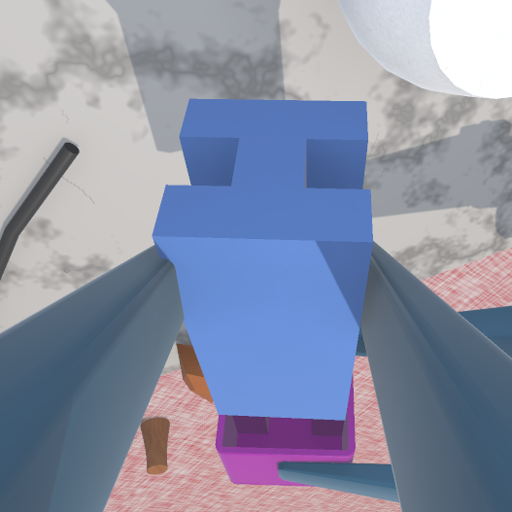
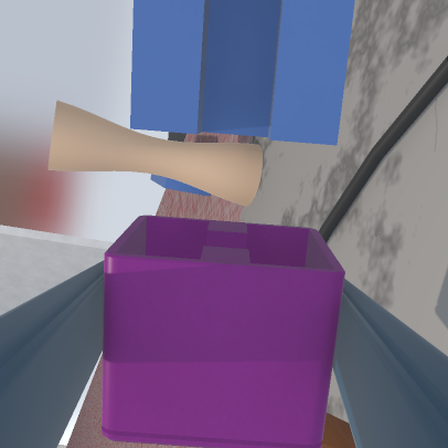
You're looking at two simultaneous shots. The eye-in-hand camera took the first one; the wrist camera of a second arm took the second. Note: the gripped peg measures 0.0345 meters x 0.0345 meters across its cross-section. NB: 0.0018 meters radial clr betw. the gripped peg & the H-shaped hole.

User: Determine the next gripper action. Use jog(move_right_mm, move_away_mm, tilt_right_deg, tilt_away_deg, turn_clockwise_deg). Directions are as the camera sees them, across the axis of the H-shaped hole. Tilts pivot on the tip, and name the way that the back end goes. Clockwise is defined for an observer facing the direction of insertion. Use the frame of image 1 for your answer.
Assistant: jog(0.0, -0.1, 0, 0, -1)

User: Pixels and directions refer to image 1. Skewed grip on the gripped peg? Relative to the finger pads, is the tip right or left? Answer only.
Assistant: Right

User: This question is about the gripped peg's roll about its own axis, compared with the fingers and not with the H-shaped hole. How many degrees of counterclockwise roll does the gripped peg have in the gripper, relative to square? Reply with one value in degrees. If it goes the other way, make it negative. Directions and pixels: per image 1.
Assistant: 0

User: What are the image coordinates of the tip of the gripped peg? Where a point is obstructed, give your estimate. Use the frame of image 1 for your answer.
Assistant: (285, 359)

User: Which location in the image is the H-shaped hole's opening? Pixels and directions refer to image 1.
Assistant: (287, 388)

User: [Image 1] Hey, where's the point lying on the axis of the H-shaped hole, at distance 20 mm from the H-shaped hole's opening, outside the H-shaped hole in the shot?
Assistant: (285, 360)

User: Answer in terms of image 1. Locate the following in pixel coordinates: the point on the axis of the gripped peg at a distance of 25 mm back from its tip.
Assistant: (281, 315)

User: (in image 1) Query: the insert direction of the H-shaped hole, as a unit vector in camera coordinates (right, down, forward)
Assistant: [0.02, 0.61, 0.80]

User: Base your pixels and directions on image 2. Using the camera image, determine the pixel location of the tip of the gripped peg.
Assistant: (235, 133)

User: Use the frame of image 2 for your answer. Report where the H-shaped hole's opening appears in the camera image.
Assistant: (226, 239)

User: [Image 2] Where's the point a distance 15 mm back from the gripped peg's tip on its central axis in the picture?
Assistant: (241, 50)

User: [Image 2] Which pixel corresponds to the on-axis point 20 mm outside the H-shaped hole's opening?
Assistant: (234, 137)

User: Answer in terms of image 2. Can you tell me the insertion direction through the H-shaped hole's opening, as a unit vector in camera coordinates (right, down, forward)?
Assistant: [-0.08, 0.95, 0.30]

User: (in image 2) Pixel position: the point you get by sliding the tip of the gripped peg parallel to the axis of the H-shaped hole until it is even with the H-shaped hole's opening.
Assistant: (227, 239)

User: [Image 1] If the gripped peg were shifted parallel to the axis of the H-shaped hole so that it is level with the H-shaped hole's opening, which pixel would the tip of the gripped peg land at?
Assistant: (287, 387)
